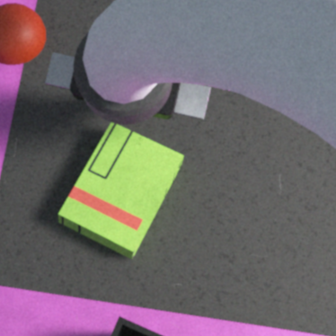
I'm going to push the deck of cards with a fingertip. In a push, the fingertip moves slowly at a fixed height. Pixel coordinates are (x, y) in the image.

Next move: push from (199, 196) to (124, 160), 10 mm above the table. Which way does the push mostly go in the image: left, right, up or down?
left

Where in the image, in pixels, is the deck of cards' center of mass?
(121, 188)

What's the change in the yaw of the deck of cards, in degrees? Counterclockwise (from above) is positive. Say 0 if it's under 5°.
38
